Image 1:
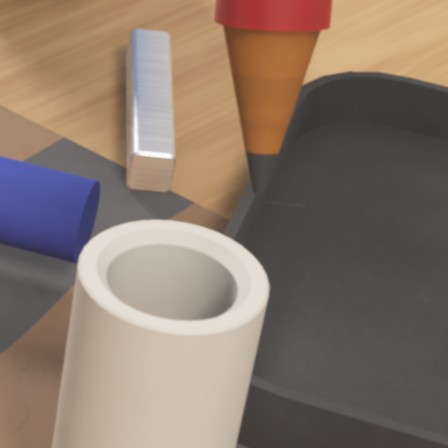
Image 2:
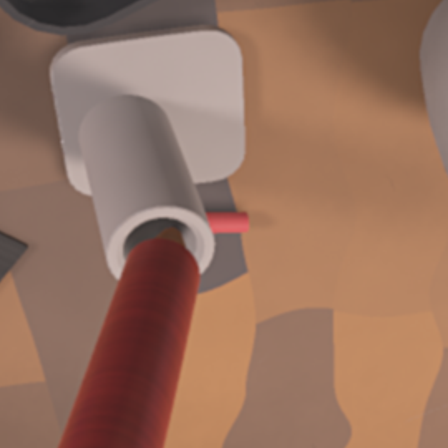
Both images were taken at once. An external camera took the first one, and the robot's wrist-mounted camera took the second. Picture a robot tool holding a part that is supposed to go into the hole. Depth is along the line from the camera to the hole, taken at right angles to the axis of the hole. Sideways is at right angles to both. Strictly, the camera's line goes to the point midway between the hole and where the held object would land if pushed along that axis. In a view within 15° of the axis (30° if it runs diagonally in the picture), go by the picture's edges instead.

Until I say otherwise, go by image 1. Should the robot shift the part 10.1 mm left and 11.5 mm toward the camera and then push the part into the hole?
No. Tilt the part's tail end 7° right and 21° toward the camera, pivoting on its leading end. Then make that move, and push it straight in.
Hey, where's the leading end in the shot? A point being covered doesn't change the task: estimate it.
x=258, y=192
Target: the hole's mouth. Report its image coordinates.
x=173, y=273
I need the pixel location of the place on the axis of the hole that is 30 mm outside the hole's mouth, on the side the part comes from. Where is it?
x=205, y=99
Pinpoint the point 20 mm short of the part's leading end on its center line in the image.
x=269, y=59
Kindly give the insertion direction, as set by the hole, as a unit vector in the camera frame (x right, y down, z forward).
[-0.08, 0.80, 0.60]
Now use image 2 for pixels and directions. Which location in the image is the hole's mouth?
x=161, y=251
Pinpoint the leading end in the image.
x=174, y=226
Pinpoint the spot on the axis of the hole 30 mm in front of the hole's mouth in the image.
x=183, y=330
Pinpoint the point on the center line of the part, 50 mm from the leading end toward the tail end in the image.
x=146, y=329
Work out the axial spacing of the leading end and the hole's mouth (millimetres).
9.4 mm
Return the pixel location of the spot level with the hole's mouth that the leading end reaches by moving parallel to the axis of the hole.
x=167, y=203
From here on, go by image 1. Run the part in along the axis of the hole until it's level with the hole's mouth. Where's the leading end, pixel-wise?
x=248, y=243
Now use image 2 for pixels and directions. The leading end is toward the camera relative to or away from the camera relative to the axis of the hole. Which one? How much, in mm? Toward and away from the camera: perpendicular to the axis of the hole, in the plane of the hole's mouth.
Toward, 14.4 mm
